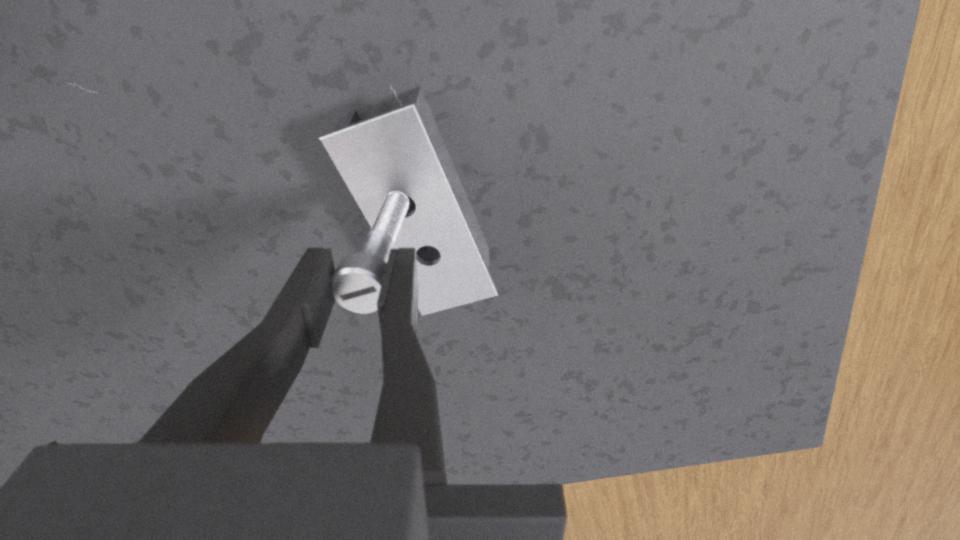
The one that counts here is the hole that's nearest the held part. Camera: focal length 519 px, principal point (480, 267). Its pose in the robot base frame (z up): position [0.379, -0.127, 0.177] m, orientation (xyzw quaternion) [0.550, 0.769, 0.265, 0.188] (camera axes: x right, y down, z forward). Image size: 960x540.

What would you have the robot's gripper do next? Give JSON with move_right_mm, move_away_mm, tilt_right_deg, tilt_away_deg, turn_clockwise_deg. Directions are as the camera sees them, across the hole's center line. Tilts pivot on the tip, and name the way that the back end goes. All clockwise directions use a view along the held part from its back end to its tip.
{"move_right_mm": 1.9, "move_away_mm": 2.4, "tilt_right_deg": 5, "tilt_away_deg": -1, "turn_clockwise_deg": 0}

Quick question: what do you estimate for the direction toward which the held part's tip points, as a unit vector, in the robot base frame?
[-0.01, 0.09, -1.00]

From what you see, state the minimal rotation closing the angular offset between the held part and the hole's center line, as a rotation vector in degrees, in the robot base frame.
[-5, -1, 0]

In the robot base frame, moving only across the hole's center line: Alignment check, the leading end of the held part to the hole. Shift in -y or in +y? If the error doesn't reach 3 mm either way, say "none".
none
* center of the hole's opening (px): (402, 206)
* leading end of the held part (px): (397, 201)
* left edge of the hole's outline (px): (388, 203)
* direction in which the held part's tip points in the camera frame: [0.09, -0.60, 0.80]
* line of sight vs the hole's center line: 32.1°
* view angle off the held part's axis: 32.7°
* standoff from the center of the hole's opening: 1.5 mm
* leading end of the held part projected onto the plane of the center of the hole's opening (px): (398, 198)
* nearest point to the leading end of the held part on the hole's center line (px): (401, 208)
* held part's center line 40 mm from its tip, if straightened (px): (379, 278)
